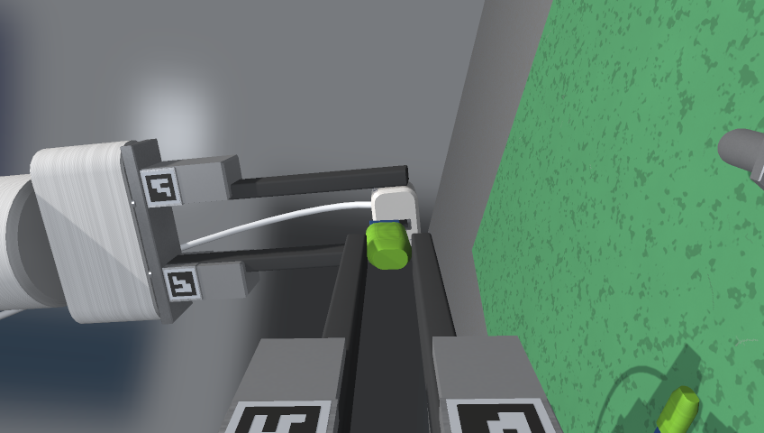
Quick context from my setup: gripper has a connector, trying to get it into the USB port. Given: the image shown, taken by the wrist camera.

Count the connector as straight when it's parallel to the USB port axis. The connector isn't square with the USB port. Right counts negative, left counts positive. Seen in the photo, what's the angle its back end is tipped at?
-2.1°
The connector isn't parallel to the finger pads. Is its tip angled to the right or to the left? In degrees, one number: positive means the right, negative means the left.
-3.5
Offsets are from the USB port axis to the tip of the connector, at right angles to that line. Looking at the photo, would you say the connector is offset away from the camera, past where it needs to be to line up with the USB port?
No
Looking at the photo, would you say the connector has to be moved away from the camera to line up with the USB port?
Yes
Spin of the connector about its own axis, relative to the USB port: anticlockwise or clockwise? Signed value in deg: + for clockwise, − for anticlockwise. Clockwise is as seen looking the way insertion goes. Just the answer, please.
4.7
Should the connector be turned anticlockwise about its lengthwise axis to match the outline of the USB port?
Yes
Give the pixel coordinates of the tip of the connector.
(384, 225)
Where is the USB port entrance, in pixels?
(396, 225)
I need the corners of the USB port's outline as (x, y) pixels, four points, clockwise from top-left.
(381, 221), (410, 218), (411, 229), (383, 232)
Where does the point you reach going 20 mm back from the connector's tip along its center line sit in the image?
(387, 240)
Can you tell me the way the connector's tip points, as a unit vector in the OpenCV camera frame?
[-0.05, -0.26, 0.96]
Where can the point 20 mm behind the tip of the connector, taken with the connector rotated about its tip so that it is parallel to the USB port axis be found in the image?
(385, 240)
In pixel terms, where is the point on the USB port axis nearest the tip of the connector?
(398, 233)
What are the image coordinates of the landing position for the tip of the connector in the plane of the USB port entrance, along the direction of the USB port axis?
(383, 217)
